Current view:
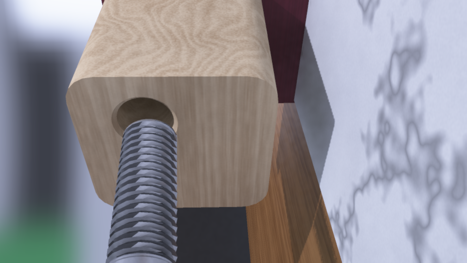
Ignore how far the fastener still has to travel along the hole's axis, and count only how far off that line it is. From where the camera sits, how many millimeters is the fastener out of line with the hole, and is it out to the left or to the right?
3 mm, to the right

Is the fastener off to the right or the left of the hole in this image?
The right

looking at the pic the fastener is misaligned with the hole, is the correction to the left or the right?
to the left

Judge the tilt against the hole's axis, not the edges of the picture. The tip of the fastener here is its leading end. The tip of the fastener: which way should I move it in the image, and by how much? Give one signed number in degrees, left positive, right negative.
-4°

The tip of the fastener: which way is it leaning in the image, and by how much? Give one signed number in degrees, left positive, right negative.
4°

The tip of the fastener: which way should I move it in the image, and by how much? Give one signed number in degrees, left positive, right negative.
-4°
